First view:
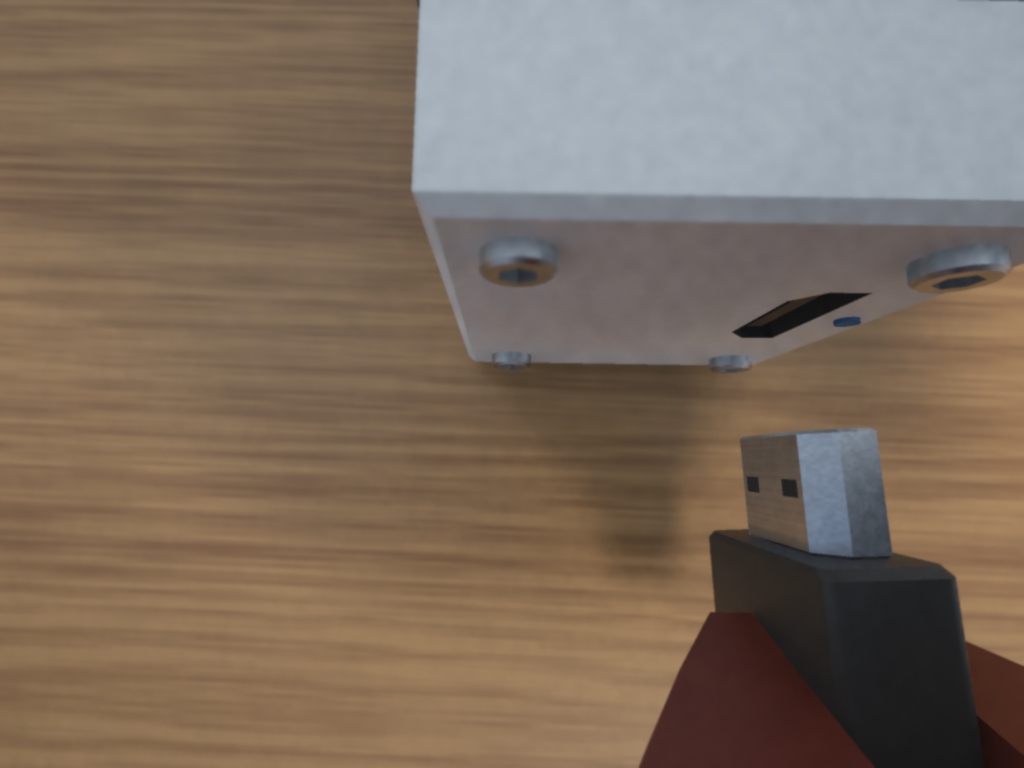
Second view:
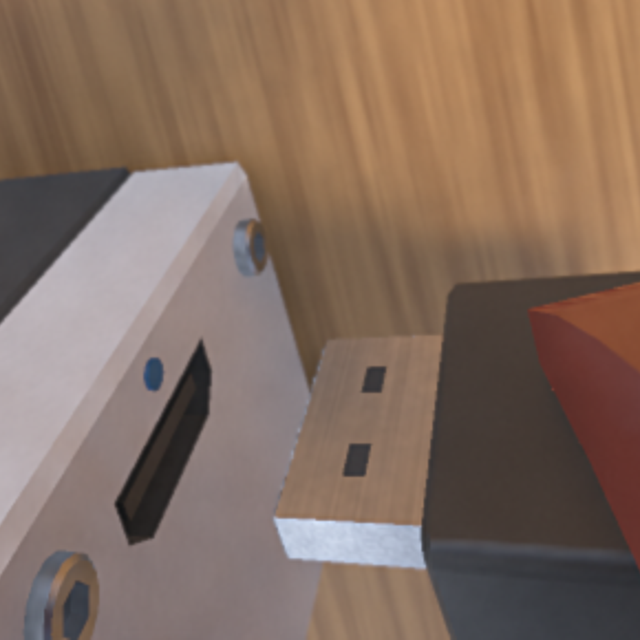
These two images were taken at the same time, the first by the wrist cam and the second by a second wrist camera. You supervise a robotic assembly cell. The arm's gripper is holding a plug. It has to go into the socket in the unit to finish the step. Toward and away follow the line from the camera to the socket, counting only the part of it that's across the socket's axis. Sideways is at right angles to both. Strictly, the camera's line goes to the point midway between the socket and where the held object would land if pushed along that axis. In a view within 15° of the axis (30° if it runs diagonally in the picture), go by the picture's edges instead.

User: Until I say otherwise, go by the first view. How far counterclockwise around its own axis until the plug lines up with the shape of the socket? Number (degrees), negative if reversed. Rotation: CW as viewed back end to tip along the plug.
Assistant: -1
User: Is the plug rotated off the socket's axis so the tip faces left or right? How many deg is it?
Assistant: left, 2 degrees
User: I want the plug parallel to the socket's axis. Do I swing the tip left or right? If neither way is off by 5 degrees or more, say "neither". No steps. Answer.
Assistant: neither
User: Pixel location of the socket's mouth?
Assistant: [785, 318]
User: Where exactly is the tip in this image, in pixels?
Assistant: [791, 433]
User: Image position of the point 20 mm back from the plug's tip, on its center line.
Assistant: [819, 689]
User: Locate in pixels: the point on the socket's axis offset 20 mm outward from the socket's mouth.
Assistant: [799, 558]
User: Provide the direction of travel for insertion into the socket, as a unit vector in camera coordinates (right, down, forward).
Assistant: [0.01, -0.99, 0.14]
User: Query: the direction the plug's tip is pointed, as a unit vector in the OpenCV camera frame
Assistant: [-0.03, -0.99, 0.14]
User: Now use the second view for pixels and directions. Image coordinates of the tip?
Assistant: [311, 447]
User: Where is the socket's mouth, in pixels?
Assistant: [173, 441]
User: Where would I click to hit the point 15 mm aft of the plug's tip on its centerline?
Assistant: [563, 451]
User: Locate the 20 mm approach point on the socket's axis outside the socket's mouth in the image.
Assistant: [476, 457]
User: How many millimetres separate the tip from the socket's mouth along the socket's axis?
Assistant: 9.9 mm
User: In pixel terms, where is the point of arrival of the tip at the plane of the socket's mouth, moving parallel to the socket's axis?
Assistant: [174, 439]
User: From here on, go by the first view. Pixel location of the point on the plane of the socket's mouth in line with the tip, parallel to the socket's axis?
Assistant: [784, 319]
